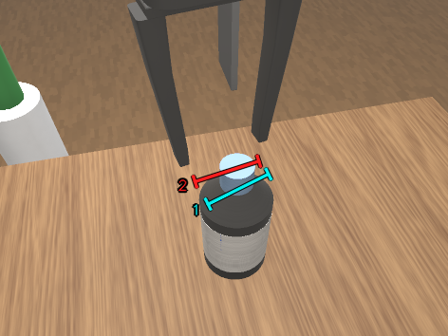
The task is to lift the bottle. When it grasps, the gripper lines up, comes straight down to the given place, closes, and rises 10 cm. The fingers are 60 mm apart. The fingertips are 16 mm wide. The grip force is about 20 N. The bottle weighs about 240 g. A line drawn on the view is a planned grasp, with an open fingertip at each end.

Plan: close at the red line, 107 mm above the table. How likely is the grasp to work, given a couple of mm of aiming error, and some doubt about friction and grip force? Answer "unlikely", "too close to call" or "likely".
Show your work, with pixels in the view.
Open fingertips: [195, 181] and [258, 161]
Way in: clear.
The fingers overlap it by 23 mm from their tips.
They meet a corner or a slope.
That's too steep for friction to hold.
Answer: unlikely
